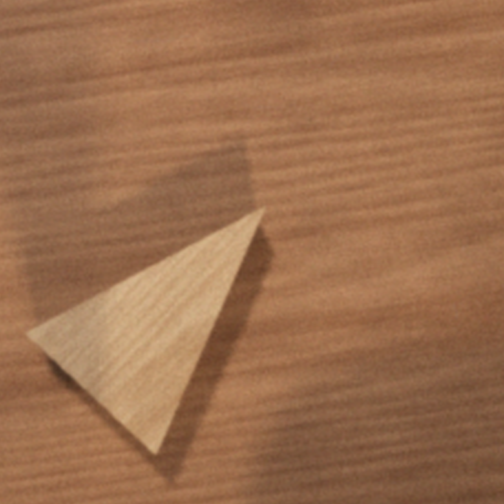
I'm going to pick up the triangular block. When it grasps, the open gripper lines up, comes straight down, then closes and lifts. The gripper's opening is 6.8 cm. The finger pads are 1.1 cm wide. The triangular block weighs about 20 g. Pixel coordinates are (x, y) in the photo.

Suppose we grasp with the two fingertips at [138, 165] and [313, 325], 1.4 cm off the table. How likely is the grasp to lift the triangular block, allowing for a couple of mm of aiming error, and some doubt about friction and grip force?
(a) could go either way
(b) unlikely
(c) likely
c
